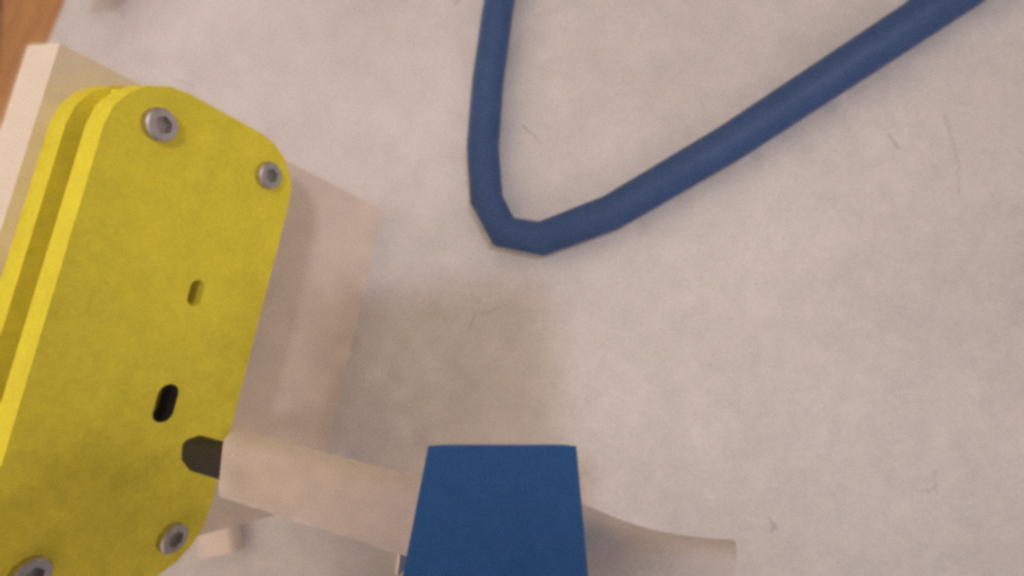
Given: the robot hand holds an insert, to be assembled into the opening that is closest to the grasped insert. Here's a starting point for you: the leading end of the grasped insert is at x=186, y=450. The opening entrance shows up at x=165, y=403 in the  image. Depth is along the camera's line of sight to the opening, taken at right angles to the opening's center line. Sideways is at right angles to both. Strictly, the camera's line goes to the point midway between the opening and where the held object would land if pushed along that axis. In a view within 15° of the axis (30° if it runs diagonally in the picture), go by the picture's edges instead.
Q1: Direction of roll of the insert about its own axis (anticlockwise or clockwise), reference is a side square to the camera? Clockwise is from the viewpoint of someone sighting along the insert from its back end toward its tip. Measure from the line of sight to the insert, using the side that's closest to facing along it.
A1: anticlockwise
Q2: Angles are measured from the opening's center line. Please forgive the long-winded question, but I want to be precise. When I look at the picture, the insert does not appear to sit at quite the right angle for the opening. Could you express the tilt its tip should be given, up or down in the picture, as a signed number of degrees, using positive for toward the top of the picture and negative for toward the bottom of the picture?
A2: +4°
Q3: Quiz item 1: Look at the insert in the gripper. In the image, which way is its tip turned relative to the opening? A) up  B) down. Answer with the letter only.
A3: B
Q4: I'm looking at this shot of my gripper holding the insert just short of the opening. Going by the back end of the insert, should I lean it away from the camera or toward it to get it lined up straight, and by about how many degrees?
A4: Toward the camera, 4°
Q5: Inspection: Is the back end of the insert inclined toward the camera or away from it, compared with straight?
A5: The back end is inclined 4° away from the camera.
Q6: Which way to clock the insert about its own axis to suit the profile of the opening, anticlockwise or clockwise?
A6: clockwise
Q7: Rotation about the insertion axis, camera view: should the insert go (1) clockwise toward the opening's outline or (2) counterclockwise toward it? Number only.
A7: 1
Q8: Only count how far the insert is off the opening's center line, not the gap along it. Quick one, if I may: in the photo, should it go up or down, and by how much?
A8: Up, 4 mm
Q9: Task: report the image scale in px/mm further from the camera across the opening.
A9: 6.5
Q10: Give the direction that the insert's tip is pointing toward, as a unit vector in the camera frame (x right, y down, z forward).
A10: [-0.94, -0.12, 0.32]
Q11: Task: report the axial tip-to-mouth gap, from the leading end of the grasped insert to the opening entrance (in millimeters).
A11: 6
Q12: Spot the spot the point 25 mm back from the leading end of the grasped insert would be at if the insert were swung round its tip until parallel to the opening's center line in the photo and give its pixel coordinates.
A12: x=337, y=511
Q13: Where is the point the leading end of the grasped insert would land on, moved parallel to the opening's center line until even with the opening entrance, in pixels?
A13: x=155, y=437
